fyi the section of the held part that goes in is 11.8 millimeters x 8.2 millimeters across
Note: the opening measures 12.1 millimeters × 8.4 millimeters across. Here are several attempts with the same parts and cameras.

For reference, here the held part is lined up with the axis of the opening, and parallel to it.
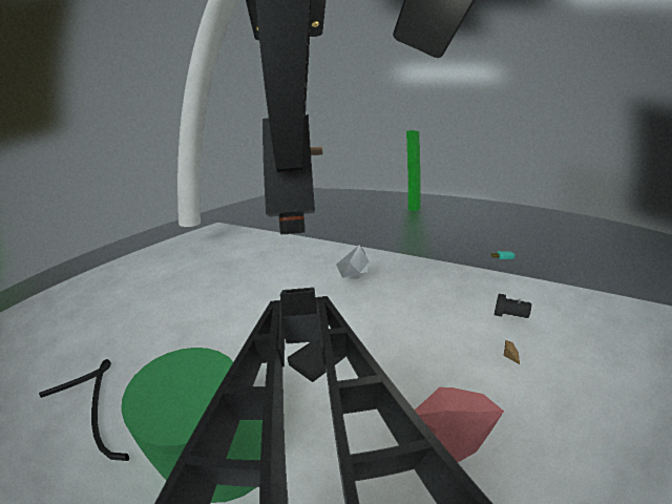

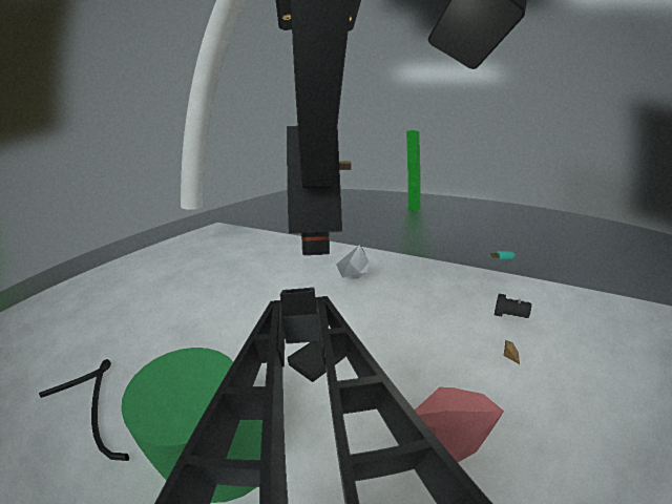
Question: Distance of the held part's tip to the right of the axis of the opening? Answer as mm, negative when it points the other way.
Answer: 9.6

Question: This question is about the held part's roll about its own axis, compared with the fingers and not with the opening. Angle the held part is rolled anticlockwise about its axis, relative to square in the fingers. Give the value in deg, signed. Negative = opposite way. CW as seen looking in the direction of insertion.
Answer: 0

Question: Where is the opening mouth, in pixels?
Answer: (297, 290)

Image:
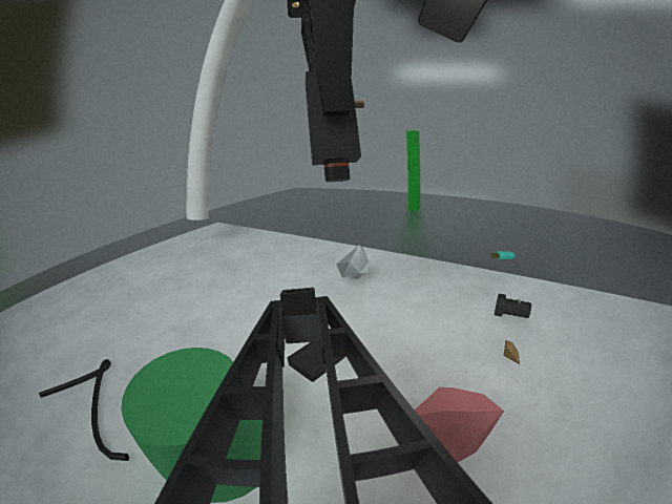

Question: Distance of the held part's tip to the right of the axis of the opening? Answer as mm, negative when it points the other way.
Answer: 22.7

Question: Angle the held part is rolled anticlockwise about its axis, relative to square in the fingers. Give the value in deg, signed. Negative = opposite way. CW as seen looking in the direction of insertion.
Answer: 1

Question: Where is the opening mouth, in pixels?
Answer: (297, 290)

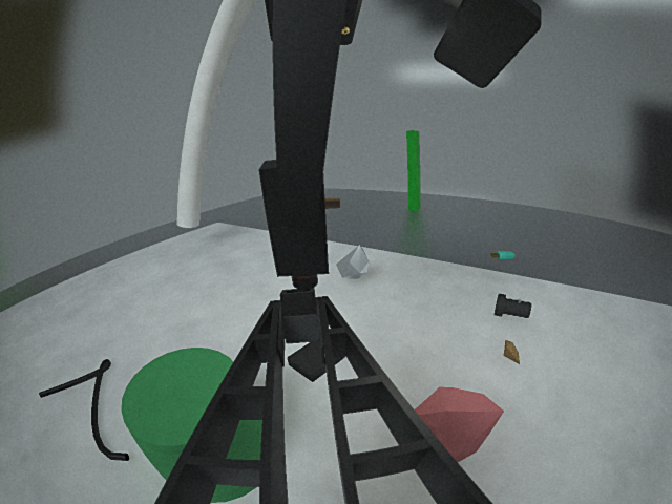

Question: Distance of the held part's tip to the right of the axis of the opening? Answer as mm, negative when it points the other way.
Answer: 3.8

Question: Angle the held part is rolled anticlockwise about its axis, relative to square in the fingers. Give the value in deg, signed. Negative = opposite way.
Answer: -4

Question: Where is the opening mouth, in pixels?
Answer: (297, 290)

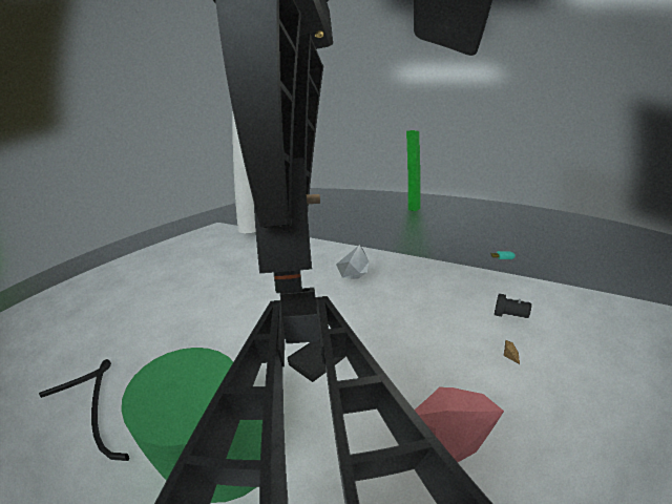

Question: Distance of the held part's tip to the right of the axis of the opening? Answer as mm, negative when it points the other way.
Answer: -4.0

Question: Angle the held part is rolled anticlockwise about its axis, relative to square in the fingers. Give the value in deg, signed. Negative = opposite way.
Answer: 16

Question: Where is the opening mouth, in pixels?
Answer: (297, 290)

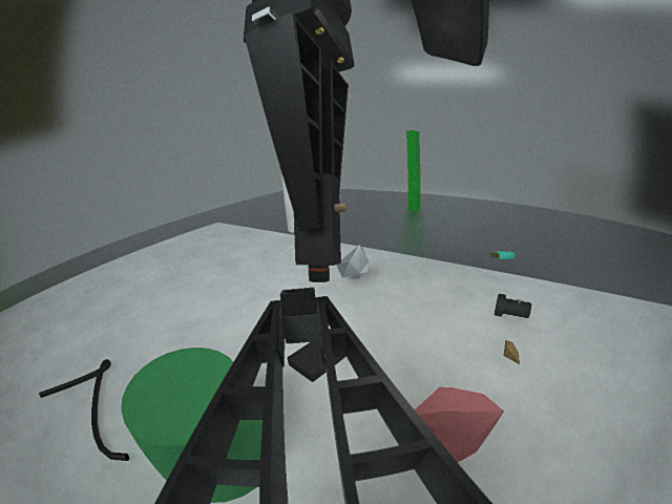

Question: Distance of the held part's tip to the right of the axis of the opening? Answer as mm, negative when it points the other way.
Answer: 11.1

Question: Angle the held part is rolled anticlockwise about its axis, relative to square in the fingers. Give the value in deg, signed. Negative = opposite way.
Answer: 0

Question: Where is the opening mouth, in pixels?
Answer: (297, 290)

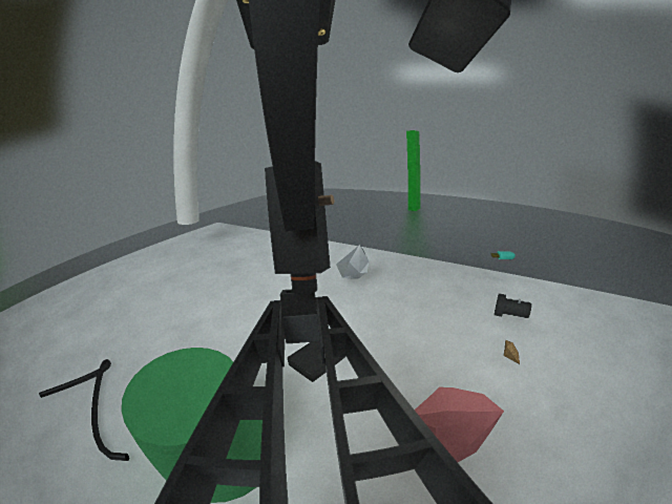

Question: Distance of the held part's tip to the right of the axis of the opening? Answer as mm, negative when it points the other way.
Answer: 3.3

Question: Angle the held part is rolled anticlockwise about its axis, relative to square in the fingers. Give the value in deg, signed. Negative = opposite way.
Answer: -24

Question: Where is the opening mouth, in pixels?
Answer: (297, 290)

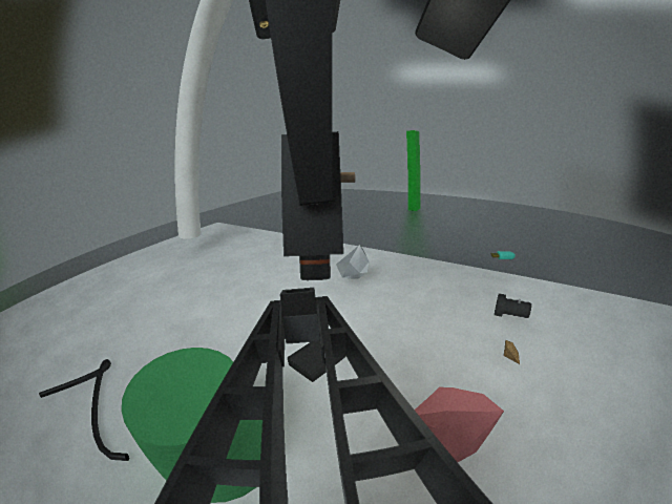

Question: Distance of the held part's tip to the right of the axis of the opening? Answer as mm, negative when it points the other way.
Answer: 7.9

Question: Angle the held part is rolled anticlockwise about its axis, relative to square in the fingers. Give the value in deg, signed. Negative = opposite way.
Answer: -5

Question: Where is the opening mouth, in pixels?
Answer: (297, 290)
